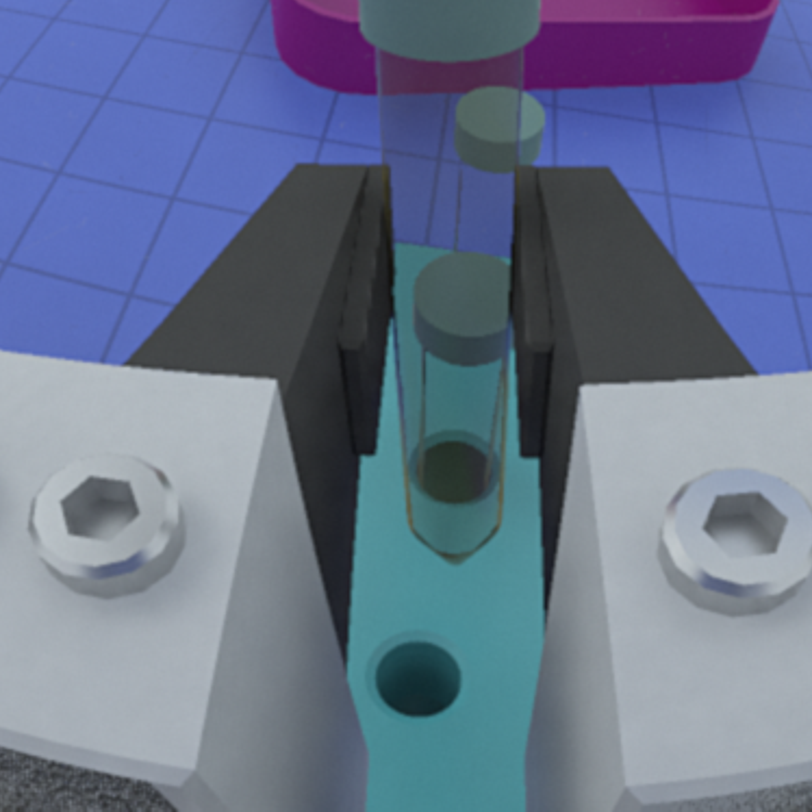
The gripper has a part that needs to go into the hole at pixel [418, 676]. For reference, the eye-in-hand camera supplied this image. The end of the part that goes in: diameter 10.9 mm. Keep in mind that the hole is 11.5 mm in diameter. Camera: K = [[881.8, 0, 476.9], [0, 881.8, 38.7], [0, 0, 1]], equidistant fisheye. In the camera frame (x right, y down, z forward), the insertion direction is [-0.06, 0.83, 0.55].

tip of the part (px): (455, 556)
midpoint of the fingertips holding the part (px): (452, 220)
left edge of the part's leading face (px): (444, 556)
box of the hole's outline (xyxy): [374, 638, 462, 715]
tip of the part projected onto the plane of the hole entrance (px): (450, 602)
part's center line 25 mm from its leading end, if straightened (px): (465, 463)

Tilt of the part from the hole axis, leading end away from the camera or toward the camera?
toward

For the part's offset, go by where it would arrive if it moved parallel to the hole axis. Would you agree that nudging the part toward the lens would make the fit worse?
No

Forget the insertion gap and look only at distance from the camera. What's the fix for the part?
Move it toward the camera.
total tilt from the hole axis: 9°
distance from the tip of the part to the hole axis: 12.2 mm
